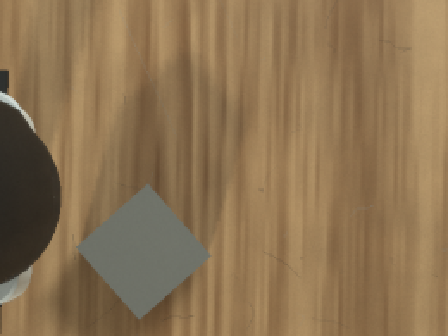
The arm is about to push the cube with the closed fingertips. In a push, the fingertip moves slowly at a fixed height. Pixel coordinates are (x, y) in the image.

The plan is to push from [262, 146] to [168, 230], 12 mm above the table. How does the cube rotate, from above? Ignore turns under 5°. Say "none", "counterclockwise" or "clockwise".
none
